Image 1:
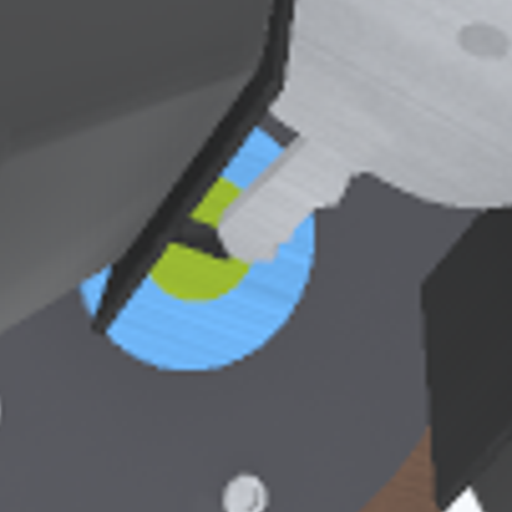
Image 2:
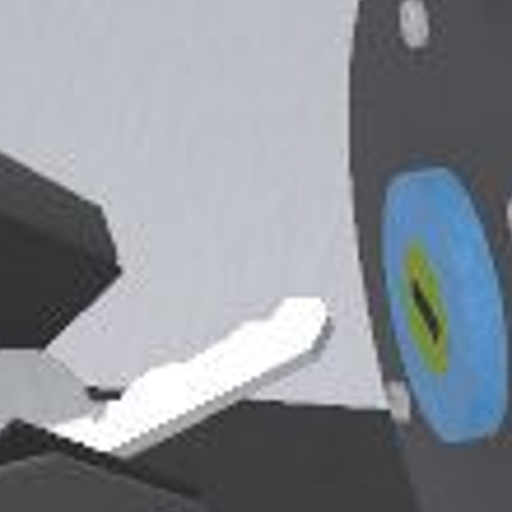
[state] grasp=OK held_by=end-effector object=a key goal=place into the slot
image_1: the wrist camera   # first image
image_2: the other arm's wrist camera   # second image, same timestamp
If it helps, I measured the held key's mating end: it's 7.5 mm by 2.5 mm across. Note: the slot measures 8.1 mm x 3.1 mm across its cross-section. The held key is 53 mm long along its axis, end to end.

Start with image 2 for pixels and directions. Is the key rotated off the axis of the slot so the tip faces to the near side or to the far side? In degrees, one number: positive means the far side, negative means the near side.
-15
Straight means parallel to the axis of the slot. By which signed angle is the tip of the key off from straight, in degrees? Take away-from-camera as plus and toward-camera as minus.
-15°
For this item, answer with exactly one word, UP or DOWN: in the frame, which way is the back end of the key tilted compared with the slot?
DOWN
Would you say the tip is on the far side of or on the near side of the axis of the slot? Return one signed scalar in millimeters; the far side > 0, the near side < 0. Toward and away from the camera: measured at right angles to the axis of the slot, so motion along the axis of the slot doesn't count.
1.2
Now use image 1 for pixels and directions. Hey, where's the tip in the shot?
[240, 246]
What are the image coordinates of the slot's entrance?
[200, 236]
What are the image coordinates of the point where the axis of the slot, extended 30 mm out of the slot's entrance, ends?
[286, 236]
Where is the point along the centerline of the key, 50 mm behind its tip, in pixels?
[503, 10]
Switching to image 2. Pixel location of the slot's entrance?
[425, 310]
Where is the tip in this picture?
[328, 313]
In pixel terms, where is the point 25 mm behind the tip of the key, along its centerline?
[105, 426]
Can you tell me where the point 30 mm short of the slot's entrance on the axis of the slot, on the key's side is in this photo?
[134, 371]
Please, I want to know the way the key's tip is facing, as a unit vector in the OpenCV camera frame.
[0.90, -0.44, -0.09]
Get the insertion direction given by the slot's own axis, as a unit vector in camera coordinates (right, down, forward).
[0.95, -0.24, 0.21]
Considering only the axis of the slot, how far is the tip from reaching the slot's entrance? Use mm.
9.6 mm
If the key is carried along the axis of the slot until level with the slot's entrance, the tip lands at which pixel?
[419, 294]
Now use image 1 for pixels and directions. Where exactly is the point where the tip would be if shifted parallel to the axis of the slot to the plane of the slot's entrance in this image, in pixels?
[215, 246]
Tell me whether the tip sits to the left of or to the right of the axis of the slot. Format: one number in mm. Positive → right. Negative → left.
1.8
